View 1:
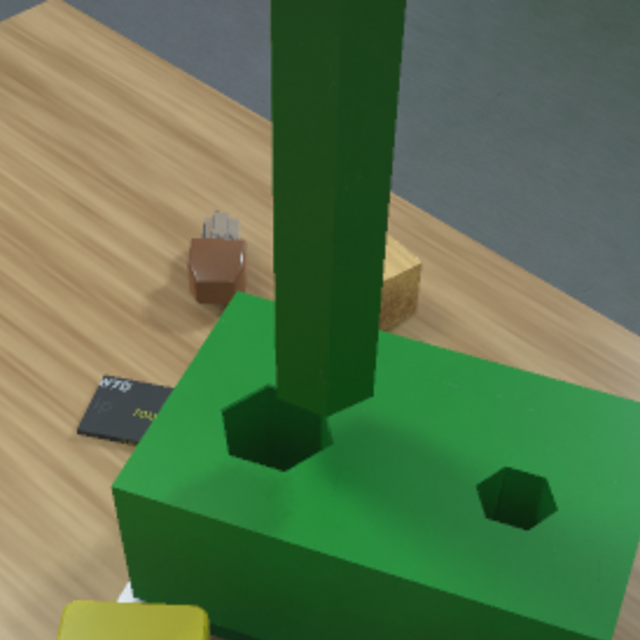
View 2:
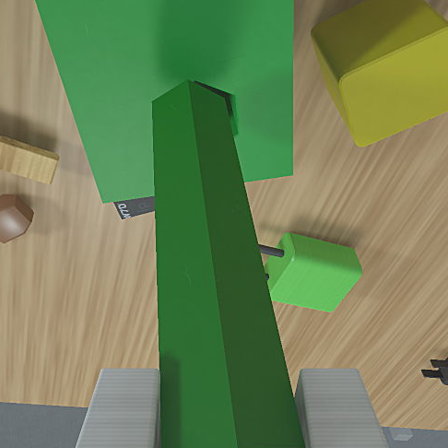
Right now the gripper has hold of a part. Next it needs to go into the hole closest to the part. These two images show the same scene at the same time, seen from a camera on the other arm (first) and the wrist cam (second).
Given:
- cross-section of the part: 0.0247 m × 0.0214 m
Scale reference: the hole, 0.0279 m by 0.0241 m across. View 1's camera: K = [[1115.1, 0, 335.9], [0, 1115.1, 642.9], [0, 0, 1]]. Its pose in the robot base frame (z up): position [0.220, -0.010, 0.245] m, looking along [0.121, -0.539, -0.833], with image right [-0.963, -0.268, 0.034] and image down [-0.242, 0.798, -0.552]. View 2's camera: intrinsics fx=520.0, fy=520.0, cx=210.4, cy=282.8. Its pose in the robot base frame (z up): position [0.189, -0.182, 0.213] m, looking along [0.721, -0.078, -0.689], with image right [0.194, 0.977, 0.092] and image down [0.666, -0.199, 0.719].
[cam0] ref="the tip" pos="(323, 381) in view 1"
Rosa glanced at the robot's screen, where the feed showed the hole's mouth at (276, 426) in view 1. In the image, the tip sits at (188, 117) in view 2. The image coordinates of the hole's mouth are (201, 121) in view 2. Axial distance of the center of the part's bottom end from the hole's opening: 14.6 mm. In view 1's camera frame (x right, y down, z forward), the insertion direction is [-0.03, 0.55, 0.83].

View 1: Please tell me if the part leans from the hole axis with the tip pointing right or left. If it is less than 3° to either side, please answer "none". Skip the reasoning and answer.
none
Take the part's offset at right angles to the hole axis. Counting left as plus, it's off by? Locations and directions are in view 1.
-10.8 mm
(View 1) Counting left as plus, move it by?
10.8 mm
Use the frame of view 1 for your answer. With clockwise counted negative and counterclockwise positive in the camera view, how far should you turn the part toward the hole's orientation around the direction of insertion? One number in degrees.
+6°
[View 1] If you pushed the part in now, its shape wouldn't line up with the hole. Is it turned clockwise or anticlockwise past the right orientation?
It's turned clockwise past it.
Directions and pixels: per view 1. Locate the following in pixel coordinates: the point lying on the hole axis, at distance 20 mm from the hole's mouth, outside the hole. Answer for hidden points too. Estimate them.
(275, 362)
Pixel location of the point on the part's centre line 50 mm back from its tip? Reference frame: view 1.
(330, 182)
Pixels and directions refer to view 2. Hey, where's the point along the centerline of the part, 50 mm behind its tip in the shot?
(201, 222)
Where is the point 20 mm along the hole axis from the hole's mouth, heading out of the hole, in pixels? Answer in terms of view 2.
(206, 153)
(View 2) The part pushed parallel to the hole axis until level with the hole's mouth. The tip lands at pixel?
(185, 94)
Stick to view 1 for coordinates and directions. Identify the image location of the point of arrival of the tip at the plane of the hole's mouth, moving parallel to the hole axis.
(322, 427)
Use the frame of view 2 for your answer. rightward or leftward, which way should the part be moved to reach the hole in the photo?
rightward
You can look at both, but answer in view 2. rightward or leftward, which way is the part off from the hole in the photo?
leftward
